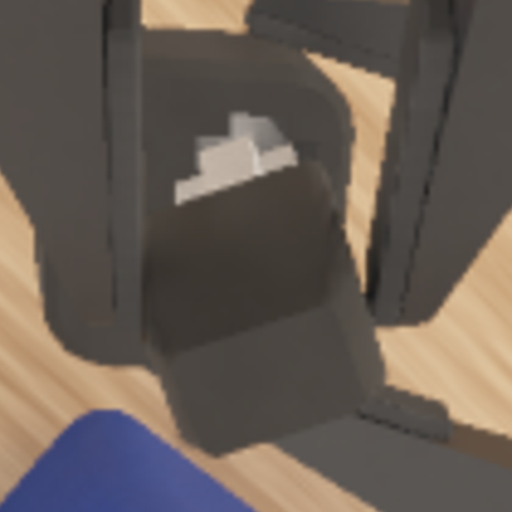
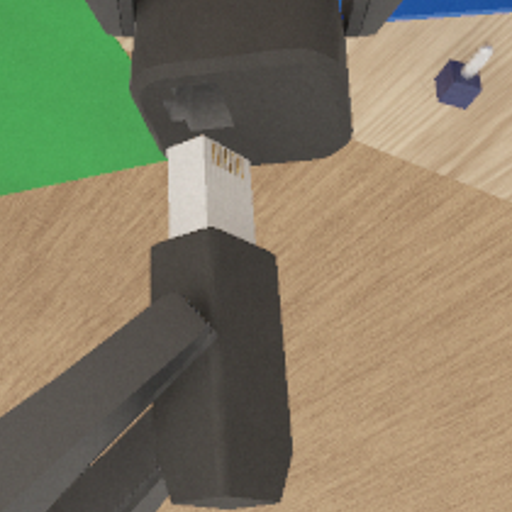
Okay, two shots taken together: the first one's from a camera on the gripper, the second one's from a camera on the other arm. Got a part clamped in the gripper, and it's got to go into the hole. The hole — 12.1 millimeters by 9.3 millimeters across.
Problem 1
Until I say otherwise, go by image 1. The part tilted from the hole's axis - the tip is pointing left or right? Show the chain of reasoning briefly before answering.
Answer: Tip at (243, 195)
30 mm back along its center line: (257, 300)
If it were straight, that would be at (299, 288)
The difference has a component of 41.1 px left
At about 12.21 px/mm, that's 41.1 / 12.21 = 3.4 mm
Its back end leans asin(3.4 / 30) = 7° that way, so its tip points right
So: right
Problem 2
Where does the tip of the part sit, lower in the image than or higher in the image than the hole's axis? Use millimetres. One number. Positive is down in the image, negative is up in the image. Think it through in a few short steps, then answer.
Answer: Tip at (243, 195), hole at (254, 173)
Gap along the axis ≈ 6.9 mm
Pushed straight in, it lands at (233, 177)
Its miss has a component of 3.2 px down in the image
Scale that way ≈ 9.9 px/mm
Offset = 3.2 / 9.9 = 0.3 mm
So: 0.3
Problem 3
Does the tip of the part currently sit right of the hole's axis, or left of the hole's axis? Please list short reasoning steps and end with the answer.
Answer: Tip at (243, 195), hole at (254, 173)
Gap along the axis ≈ 6.9 mm
Pushed straight in, it lands at (233, 177)
Its miss has a component of 21.6 px left
Scale that way ≈ 10.01 px/mm
Offset = 21.6 / 10.01 = 2.2 mm
So: left
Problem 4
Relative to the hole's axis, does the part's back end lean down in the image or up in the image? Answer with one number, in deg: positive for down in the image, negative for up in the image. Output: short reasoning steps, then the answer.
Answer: Tip at (243, 195)
30 mm back along its center line: (257, 300)
If it were straight, that would be at (299, 288)
The difference has a component of 11.8 px down in the image
At about 11.82 px/mm, that's 11.8 / 11.82 = 1.0 mm
Its back end leans asin(1.0 / 30) = 2° that way, so its tip points up in the image
So: 2
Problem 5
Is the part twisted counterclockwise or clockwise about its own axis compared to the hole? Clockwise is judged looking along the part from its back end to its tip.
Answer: counterclockwise
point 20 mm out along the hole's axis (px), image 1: (289, 227)
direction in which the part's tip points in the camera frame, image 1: [0.00, -0.39, 0.92]
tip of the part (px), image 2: (209, 153)
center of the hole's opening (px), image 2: (203, 107)
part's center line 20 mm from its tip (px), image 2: (215, 283)
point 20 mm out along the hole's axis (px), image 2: (200, 226)
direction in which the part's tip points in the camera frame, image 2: [-0.04, -0.86, 0.50]
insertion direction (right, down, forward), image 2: [0.03, -0.81, 0.58]
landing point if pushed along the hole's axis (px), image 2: (209, 114)
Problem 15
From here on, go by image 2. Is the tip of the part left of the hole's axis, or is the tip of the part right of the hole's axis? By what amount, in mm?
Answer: 1.0 mm right
